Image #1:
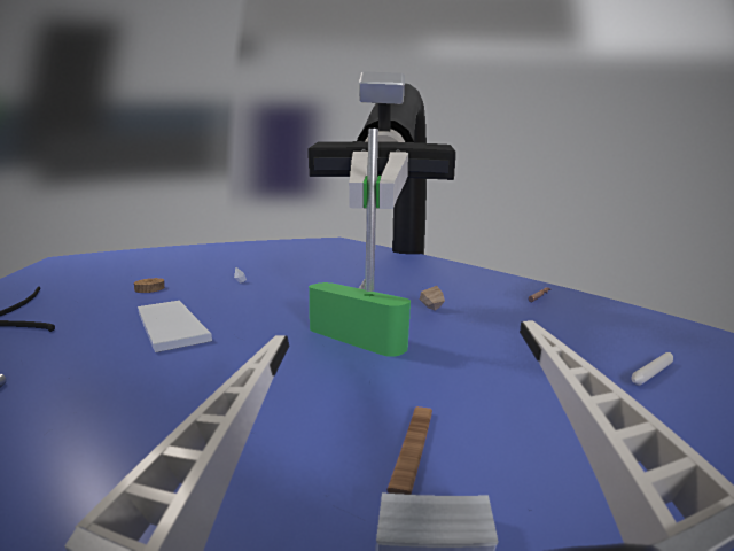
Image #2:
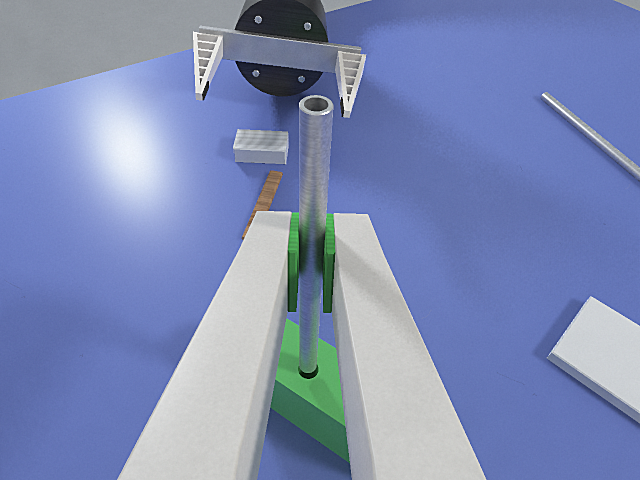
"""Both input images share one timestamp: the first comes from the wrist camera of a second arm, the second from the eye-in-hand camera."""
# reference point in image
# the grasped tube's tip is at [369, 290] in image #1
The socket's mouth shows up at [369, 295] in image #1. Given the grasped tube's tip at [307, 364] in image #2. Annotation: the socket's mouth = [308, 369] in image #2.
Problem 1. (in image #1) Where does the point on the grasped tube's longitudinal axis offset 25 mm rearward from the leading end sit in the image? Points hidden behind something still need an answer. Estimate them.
[370, 256]
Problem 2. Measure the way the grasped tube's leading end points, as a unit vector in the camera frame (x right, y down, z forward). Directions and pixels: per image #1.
[-0.02, 0.98, 0.21]
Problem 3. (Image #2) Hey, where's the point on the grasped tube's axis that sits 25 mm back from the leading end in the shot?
[308, 333]
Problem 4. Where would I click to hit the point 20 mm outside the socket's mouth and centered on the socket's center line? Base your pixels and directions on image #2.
[309, 345]
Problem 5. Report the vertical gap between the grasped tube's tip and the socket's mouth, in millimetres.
4
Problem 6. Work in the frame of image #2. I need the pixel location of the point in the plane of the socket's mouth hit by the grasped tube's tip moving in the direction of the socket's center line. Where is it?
[307, 368]
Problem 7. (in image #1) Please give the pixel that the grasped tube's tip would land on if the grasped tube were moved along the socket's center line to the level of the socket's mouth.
[369, 295]
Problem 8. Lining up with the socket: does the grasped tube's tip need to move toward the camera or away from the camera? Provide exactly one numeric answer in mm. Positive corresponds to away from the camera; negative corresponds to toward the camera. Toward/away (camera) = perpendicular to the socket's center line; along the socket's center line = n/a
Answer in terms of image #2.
0
